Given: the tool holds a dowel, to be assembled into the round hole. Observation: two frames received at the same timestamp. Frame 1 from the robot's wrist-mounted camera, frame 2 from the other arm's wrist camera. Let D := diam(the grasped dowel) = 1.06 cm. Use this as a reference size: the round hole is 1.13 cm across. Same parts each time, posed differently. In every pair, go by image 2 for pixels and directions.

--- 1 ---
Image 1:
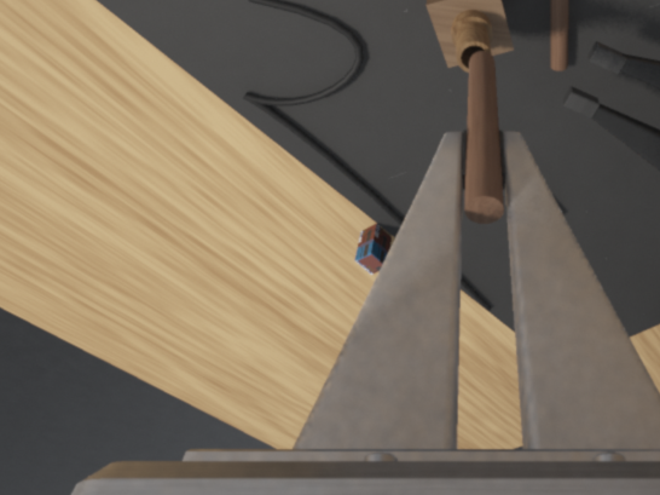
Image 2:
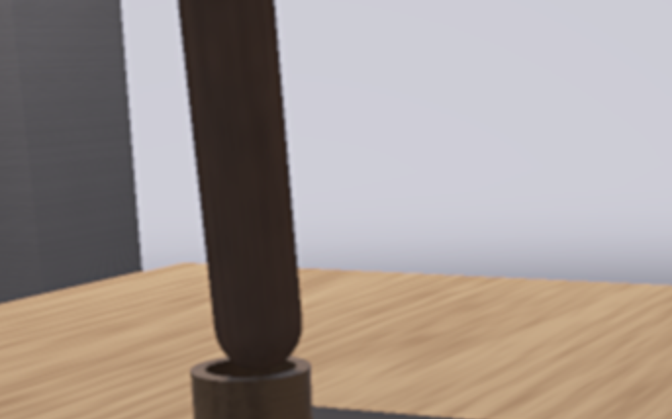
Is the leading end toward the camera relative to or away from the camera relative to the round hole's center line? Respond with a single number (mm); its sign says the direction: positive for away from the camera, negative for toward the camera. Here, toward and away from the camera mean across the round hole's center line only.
-3

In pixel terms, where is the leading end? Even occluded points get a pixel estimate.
(262, 368)

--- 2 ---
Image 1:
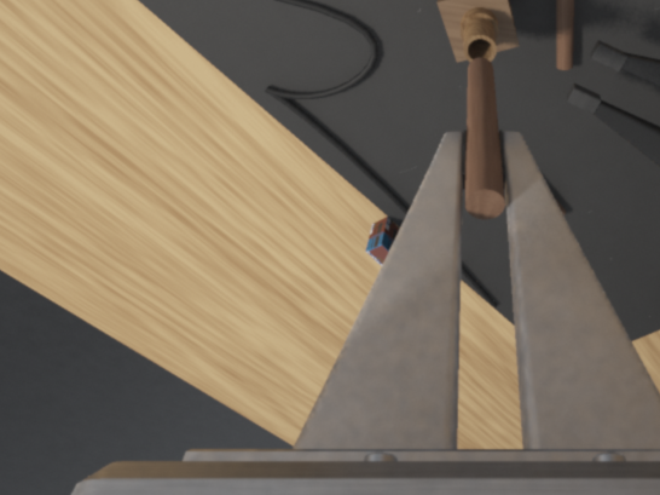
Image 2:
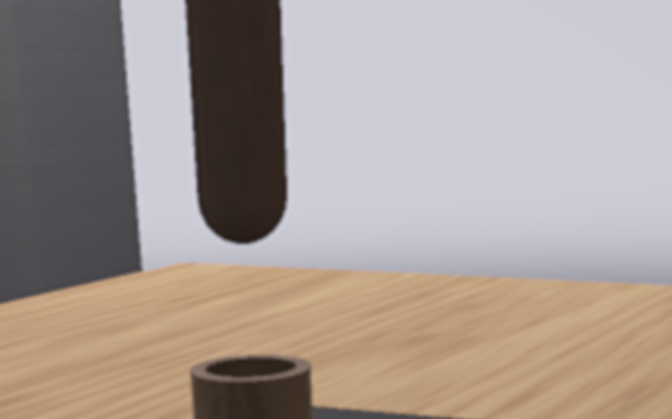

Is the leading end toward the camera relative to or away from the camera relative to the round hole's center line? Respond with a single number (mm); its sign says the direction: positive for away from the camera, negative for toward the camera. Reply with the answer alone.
0

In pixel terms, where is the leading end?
(244, 243)

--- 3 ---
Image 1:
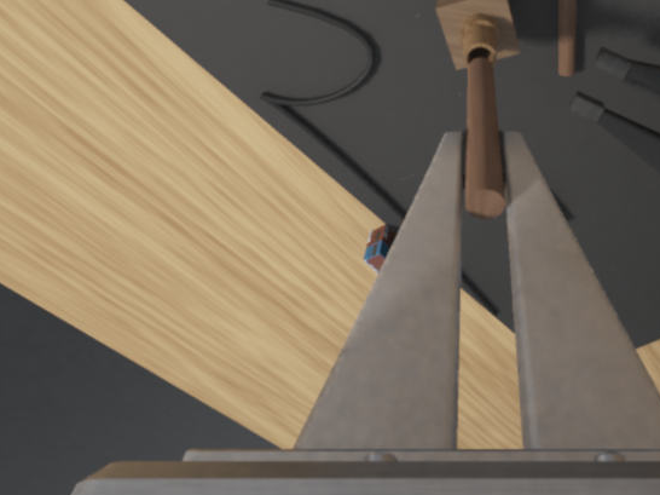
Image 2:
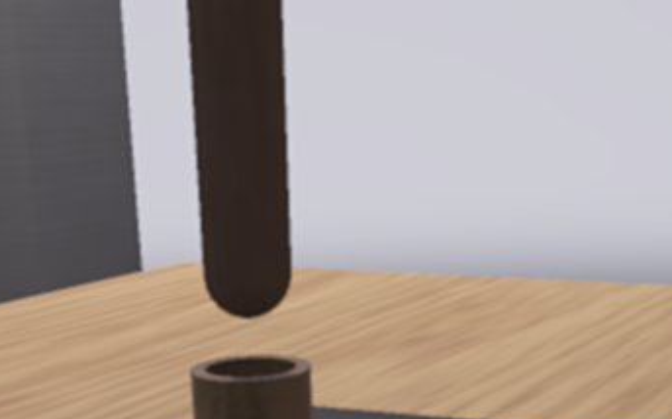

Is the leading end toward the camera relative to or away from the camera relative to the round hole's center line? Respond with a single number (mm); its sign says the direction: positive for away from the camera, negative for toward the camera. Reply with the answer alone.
0

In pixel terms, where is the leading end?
(249, 317)

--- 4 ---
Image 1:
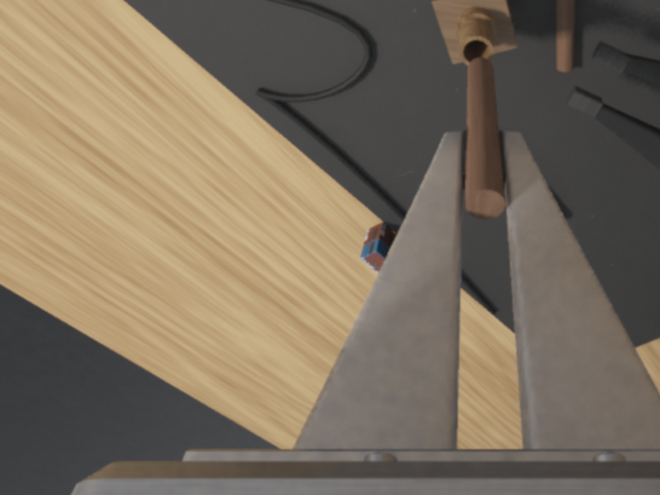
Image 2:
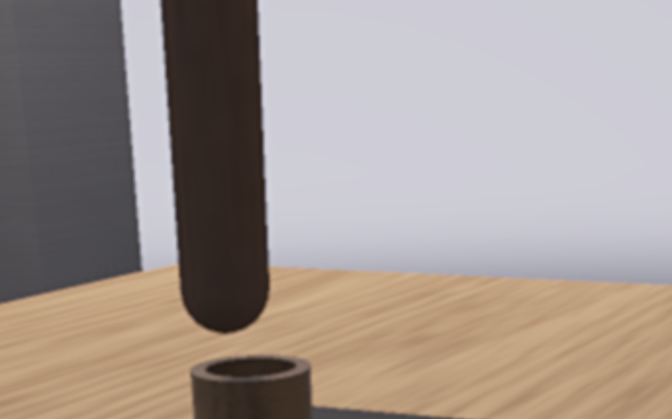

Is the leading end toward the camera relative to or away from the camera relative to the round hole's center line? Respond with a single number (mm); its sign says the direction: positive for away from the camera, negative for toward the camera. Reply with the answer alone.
-3

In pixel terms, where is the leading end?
(227, 332)

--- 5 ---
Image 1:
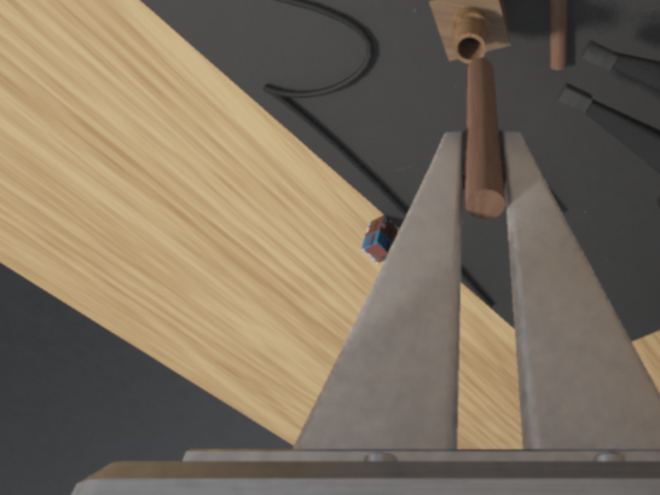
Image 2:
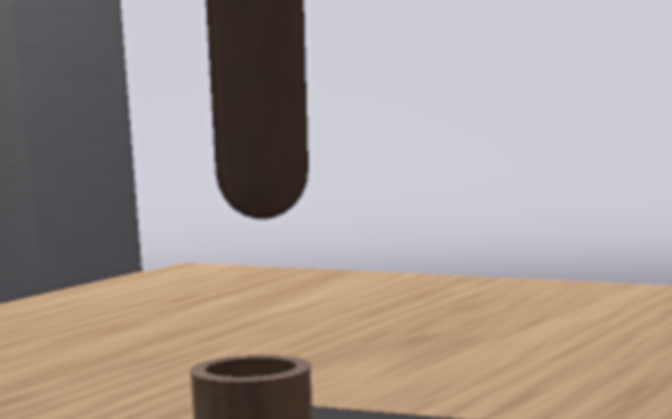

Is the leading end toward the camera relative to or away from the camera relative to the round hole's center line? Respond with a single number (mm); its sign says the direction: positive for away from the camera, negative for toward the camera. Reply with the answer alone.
-4

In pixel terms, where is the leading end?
(264, 219)
